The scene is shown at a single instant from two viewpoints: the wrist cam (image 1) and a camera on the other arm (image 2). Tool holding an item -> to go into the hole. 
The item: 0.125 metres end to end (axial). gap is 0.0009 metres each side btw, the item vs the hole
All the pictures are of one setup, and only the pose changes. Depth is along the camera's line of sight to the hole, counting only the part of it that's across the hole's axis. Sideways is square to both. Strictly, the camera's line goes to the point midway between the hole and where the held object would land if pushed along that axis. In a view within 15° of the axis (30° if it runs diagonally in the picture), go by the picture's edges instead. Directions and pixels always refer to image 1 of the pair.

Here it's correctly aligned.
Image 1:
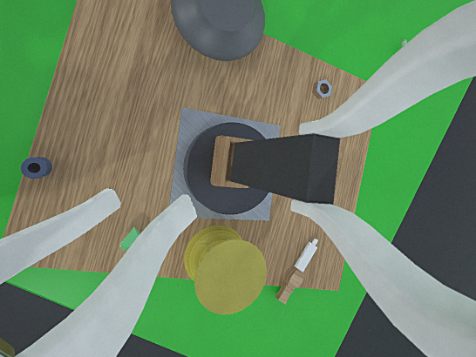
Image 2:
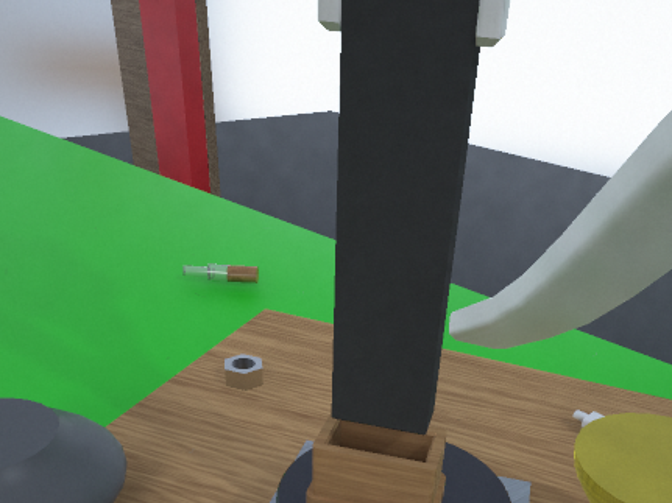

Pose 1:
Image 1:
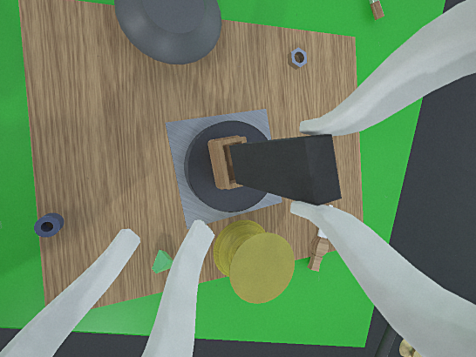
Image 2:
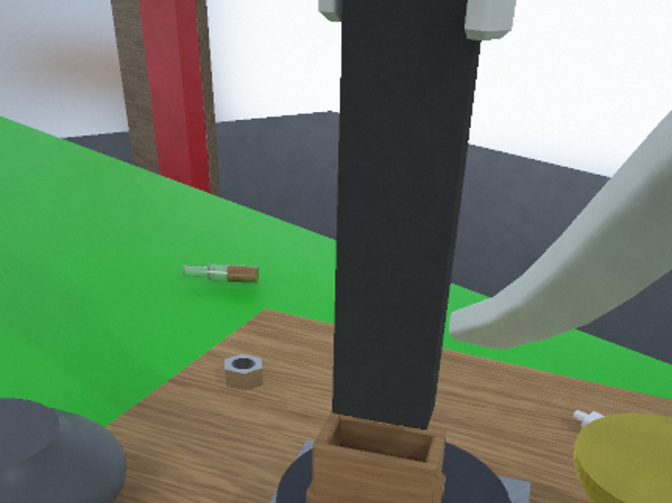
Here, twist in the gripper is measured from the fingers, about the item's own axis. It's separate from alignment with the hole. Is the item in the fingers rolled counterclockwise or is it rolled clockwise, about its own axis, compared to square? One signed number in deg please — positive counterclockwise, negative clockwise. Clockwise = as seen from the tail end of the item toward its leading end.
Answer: 17.9

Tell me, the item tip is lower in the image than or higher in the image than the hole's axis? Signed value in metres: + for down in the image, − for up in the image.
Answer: -0.0002

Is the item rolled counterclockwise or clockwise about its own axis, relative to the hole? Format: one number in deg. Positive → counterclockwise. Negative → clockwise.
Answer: 0.0

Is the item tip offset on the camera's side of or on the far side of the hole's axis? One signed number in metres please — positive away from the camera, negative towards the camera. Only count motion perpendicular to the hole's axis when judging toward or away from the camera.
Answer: 0.0007
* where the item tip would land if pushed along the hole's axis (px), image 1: (237, 162)
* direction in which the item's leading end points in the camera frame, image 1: [-0.42, -0.01, 0.91]

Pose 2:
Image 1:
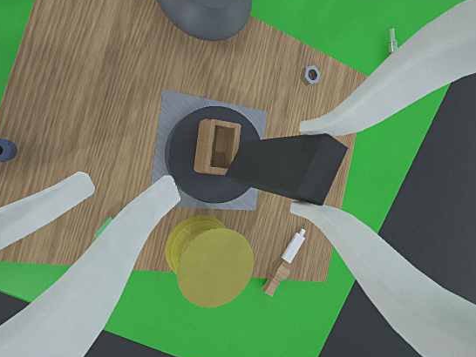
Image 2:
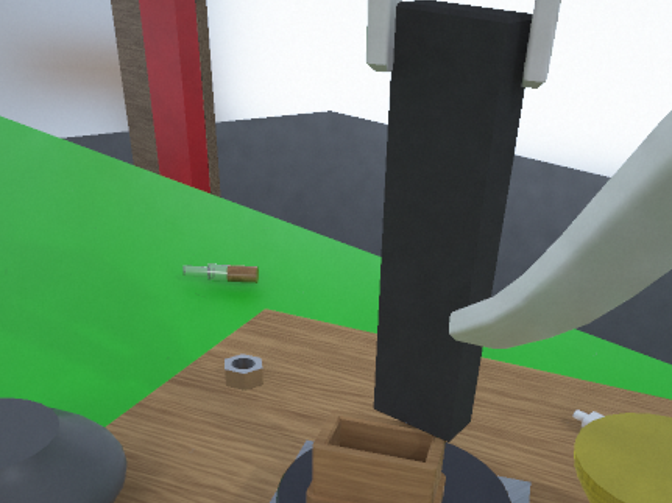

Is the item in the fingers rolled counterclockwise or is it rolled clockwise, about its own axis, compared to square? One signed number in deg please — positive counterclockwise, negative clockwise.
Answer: -21.6

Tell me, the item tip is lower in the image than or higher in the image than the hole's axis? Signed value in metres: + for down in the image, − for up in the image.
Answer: 0.0125

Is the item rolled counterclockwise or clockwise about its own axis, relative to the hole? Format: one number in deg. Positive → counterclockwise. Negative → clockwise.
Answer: -21.6

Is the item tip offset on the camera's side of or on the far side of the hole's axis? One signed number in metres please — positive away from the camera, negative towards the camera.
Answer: 0.0153
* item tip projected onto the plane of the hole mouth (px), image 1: (240, 162)
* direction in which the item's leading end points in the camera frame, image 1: [-0.42, -0.01, 0.91]

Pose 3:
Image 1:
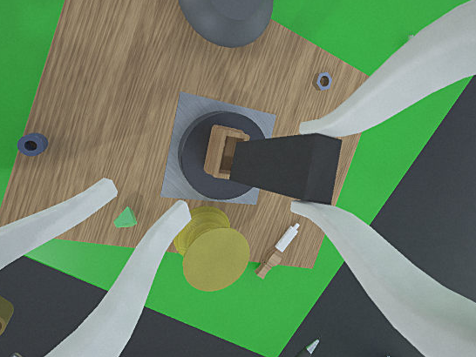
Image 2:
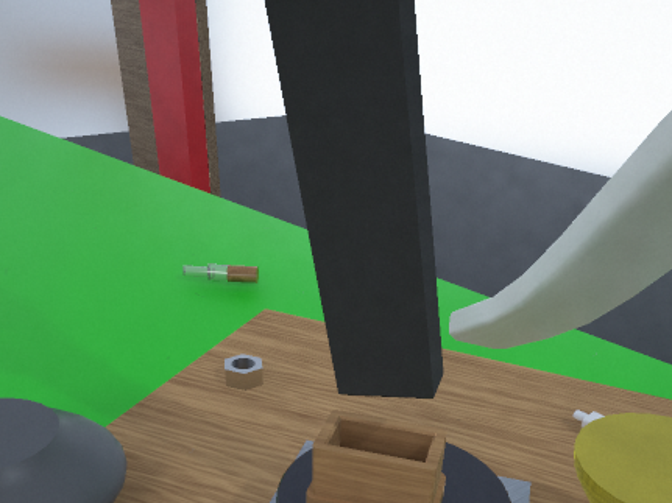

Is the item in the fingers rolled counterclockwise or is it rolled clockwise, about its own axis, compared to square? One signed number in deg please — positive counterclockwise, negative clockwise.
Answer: -4.7

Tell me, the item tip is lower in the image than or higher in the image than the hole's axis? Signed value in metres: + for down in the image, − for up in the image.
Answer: 0.0010

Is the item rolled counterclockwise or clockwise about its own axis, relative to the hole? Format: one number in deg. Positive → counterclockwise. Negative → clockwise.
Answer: -2.7

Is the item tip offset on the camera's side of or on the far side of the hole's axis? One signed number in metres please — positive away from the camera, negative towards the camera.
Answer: 0.0021
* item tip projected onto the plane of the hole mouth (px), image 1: (233, 158)
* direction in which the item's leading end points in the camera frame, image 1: [-0.42, -0.01, 0.91]
